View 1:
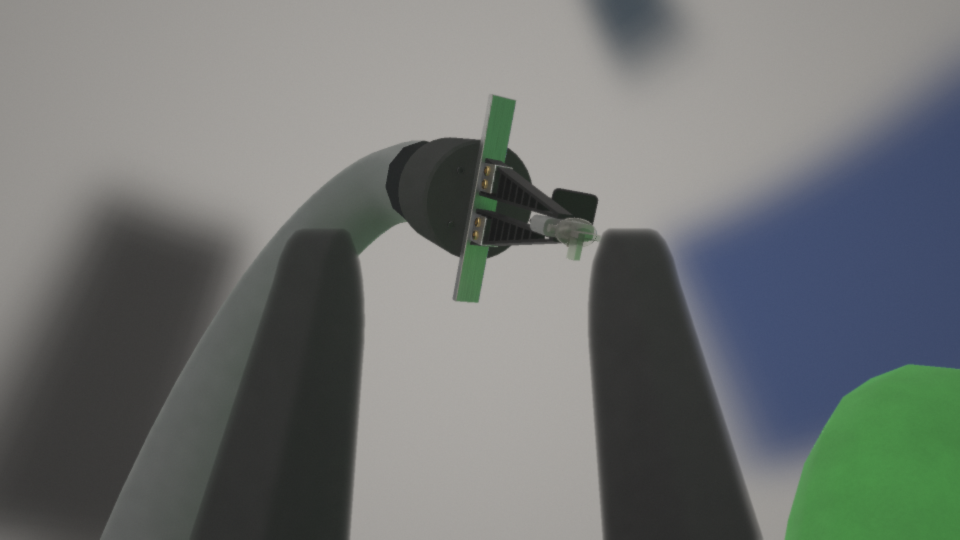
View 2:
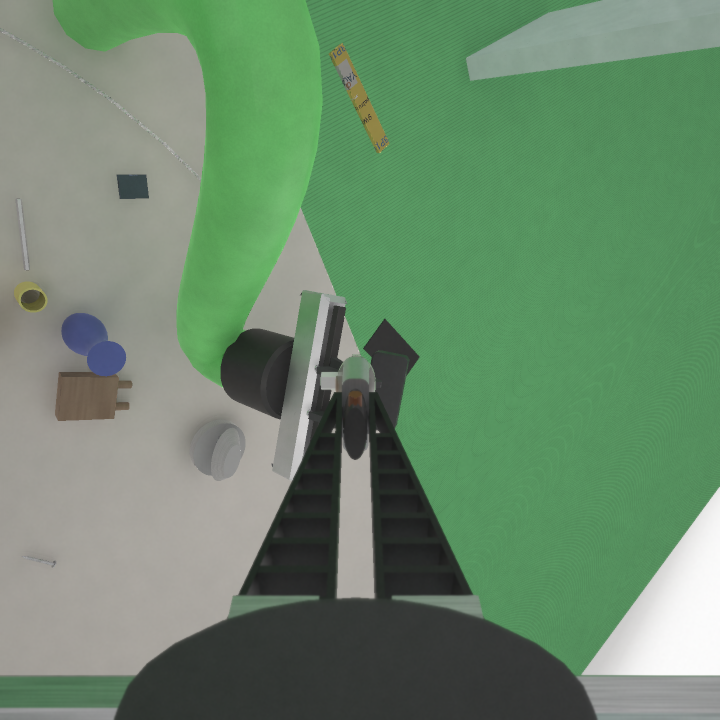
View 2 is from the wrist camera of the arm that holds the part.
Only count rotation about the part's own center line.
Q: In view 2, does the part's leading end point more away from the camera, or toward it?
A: away
